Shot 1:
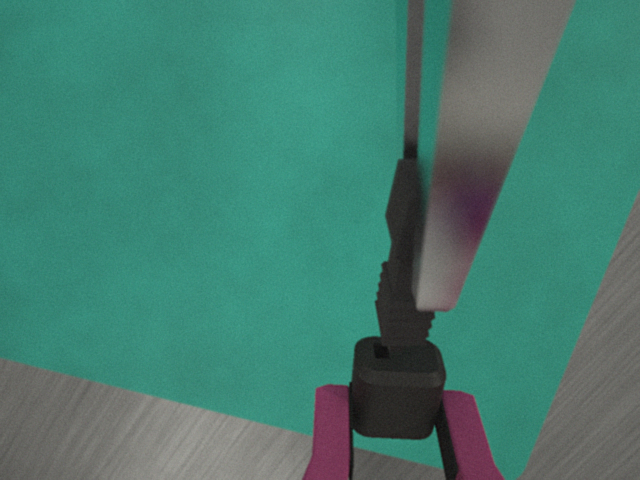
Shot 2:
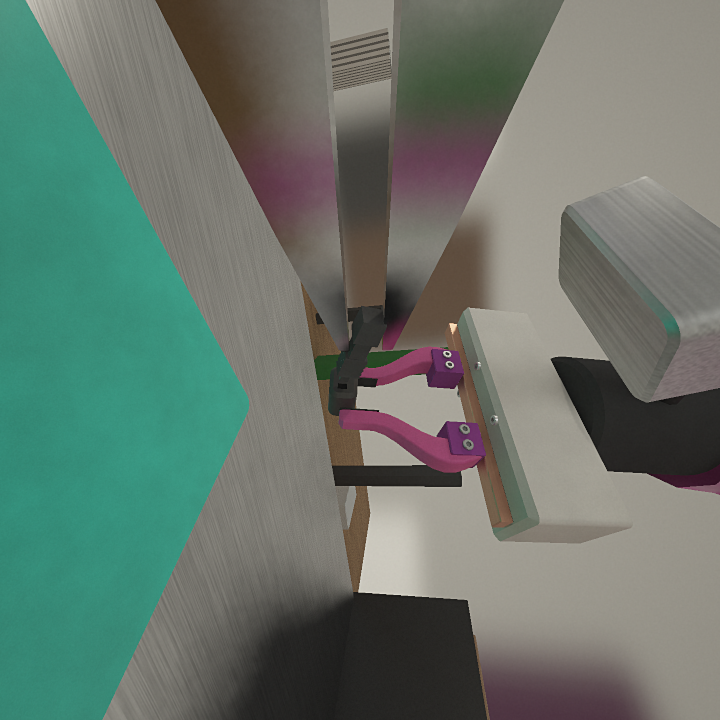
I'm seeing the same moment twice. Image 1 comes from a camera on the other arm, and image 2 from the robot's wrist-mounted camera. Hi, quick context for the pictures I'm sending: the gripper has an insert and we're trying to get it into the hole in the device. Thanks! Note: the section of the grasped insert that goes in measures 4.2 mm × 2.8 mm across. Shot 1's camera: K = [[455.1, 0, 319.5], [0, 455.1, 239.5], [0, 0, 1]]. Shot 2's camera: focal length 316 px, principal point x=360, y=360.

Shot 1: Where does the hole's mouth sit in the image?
x=381, y=350
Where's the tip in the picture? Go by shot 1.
x=394, y=343
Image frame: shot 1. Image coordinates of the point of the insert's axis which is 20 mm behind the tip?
x=409, y=281
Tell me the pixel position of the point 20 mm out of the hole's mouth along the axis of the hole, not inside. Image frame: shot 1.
x=391, y=274
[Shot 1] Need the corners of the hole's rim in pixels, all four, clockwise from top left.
x=373, y=342, x=387, y=343, x=389, y=358, x=375, y=357
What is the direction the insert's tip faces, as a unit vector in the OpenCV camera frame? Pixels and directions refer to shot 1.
[-0.03, 0.73, 0.69]
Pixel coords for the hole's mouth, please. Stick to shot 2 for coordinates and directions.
x=342, y=386
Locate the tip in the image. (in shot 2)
x=343, y=379
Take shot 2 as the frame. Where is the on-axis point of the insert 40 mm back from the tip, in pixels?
x=371, y=321
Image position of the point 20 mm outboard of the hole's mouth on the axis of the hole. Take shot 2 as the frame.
x=345, y=360
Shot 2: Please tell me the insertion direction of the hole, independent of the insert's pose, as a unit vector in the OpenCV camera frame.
[-0.11, 0.64, 0.76]
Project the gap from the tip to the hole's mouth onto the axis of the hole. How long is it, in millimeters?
2 mm
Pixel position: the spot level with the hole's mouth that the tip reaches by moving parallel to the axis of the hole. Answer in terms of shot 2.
x=342, y=382
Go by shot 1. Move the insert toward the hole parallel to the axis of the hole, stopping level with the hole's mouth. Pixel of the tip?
x=392, y=351
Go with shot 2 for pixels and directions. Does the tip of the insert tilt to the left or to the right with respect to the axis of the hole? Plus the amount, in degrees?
Left, 12°
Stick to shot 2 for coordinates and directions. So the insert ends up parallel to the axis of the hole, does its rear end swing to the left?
Yes
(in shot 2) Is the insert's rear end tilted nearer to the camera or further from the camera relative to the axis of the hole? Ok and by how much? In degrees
Further, 1°
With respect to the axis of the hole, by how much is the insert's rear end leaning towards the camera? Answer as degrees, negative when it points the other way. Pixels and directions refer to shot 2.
-1
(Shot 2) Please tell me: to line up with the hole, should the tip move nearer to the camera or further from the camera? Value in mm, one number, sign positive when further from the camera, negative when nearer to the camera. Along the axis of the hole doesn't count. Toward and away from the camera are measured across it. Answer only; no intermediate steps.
-2
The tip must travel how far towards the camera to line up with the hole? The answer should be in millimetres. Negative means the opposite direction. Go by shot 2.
2
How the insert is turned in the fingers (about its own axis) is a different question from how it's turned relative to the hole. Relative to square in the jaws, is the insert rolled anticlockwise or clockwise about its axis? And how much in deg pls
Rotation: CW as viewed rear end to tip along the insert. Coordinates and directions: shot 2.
Anticlockwise, 6°
